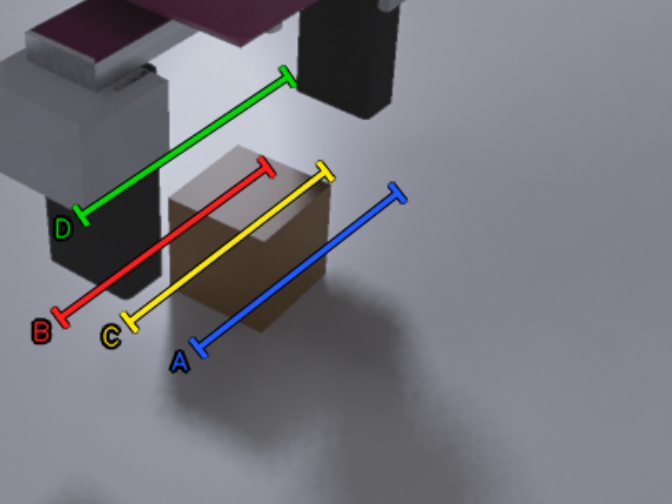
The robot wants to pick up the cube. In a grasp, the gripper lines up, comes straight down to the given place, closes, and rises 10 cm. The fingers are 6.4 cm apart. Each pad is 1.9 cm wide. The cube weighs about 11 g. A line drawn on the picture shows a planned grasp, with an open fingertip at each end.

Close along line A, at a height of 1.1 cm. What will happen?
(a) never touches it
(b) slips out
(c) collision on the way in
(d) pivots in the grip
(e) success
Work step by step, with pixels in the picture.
Open fingertips: (198, 348) and (397, 193)
Way in: clear.
The fingers overlap it by 1.2 cm from their tips.
Width at the pads: 2.3 cm
Once gripped, the pads press on it head-on.
Weight: about 11 g
Center of mass: (249, 237), 1.0 cm horizontally from the middle of where it's gripped
The pads can hold that.
Answer: e
